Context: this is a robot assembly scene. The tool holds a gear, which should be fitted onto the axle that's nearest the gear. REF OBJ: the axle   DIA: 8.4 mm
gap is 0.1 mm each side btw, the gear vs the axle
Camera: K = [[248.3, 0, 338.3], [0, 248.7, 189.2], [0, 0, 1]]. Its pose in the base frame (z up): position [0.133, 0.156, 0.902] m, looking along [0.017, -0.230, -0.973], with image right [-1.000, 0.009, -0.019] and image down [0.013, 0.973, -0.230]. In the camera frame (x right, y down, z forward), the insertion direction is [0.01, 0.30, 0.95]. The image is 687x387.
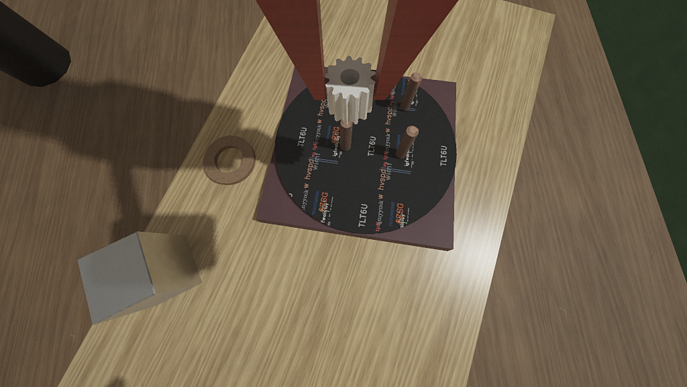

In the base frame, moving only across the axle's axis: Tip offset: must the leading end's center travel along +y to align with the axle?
No

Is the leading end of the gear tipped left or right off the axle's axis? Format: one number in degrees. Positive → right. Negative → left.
+2

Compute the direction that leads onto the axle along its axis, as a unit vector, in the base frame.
[0.01, 0.07, -1.00]

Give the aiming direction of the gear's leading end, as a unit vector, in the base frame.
[-0.02, 0.06, -1.00]

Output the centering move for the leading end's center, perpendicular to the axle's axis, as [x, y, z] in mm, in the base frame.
[0.7, -14.7, -1.0]

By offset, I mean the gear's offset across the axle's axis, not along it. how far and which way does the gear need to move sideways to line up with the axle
1.5 mm left

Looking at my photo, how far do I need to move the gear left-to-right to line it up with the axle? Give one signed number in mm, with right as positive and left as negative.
-1.5 mm

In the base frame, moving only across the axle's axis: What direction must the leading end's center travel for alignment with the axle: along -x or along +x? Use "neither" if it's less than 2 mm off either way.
neither

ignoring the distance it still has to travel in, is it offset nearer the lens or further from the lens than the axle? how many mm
nearer the lens, 14.6 mm

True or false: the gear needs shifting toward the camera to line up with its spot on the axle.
False

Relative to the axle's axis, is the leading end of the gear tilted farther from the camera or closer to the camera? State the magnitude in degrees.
Farther, 1°

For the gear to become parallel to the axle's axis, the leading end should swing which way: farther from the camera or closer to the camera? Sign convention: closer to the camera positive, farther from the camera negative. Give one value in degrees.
+1
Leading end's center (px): (349, 105)
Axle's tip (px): (346, 121)
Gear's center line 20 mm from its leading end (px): (349, 78)
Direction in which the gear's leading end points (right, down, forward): [0.04, 0.29, 0.96]
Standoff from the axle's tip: 37.4 mm
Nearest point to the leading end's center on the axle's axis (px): (348, 82)
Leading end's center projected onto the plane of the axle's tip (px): (348, 140)
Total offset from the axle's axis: 14.7 mm
